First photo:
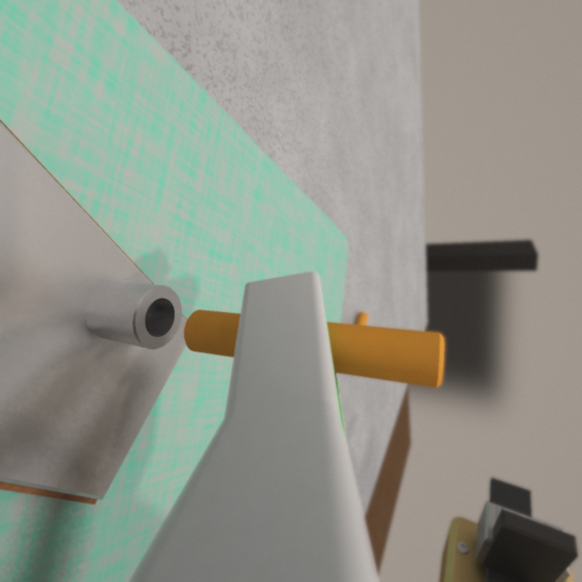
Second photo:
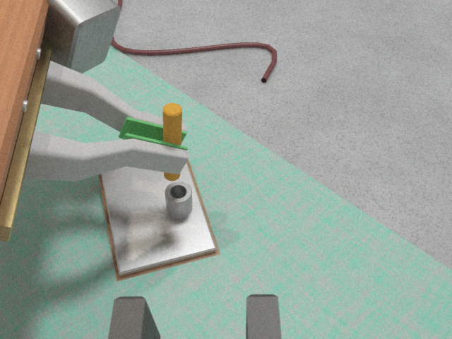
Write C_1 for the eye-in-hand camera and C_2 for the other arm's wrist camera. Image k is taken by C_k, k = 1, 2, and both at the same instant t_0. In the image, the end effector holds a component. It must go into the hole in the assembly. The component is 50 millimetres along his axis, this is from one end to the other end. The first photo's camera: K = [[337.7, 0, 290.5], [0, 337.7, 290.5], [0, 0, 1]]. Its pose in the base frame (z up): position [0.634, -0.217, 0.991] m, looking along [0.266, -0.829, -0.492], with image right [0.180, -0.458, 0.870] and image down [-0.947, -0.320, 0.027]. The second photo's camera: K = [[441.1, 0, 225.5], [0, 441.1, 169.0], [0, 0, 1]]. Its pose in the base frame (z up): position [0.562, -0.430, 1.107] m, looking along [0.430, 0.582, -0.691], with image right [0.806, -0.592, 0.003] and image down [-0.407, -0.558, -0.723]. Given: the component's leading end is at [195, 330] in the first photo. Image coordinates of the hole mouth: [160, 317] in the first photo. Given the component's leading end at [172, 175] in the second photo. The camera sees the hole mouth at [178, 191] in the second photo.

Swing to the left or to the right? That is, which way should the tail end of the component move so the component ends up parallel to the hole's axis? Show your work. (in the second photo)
Leading end at [172, 175]
30 mm back along its center line: [172, 137]
If it were straight, that would be at [168, 138]
The difference has a component of 3.5 px to the right
At about 2.01 px/mm, that's 3.5 / 2.01 = 1.7 mm
Its tail end leans asin(1.7 / 30) = 3° that way, so its leading end points to the left
Final answer: Left
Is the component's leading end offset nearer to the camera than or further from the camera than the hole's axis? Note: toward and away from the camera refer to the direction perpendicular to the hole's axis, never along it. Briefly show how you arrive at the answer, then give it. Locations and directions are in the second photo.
The second photo: leading end at [172, 175], hole at [178, 191]
The first photo: leading end at [195, 330], hole at [160, 317]
Let g be the gap along the axis, d the offset away from the second photo's camera, and s the offset to the right in the second photo
s ≈ -2.9 mm
In the second photo it looks 9.3 mm out along the axis: 0.59 g + 0.8 d + 0.01 s = 9.3
In the first photo it looks 7.6 mm out along the axis: 0.72 g - 0.56 d + 0.4 s = 7.6
Solving: g = 13.5 mm, d = 1.7 mm
Final answer: Further
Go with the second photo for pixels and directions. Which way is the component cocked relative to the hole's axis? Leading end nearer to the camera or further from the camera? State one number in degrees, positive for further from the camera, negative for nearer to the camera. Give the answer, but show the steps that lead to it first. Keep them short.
Leading end at [172, 175]
30 mm back along its center line: [172, 137]
If it were straight, that would be at [168, 138]
The difference has a component of 0.3 px further from the camera
At about 1.45 px/mm, that's 0.3 / 1.45 = 0.2 mm
Its tail end leans asin(0.2 / 30) = 0° that way
Final answer: 0
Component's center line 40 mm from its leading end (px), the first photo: [382, 353]
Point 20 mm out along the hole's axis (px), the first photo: [229, 329]
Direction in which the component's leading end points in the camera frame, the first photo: [-0.93, -0.06, 0.36]
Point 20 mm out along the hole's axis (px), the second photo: [176, 169]
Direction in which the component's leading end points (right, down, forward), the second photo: [-0.10, 0.64, 0.76]
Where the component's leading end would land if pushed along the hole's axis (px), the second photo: [173, 189]
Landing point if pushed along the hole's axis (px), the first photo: [150, 321]
